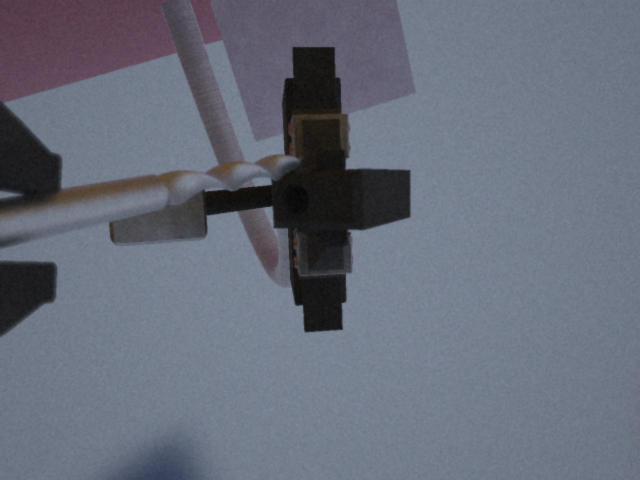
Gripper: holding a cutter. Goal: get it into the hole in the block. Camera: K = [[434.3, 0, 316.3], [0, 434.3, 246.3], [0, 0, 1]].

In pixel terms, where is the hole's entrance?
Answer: [294, 200]

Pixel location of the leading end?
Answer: [290, 164]

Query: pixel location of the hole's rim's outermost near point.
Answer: [308, 199]

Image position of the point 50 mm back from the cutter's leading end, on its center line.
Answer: [168, 189]

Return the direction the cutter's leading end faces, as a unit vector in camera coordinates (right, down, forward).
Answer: [0.51, -0.27, 0.82]

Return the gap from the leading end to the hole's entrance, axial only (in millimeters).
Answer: 0.4 mm

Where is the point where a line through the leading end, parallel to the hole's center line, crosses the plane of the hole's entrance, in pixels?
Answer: [291, 164]

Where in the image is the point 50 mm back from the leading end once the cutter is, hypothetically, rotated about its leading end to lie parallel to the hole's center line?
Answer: [168, 160]

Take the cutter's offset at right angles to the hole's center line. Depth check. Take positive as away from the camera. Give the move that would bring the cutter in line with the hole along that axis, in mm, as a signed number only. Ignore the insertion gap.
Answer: -0.7

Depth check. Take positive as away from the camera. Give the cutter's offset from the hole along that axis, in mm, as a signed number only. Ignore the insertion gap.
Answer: +0.7

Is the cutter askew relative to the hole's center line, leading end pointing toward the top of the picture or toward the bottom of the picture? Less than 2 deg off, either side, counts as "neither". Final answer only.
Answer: Up

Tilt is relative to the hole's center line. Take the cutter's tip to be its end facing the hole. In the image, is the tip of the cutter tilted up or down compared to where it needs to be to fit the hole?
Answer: up

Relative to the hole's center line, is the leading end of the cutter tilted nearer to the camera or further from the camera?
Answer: Nearer
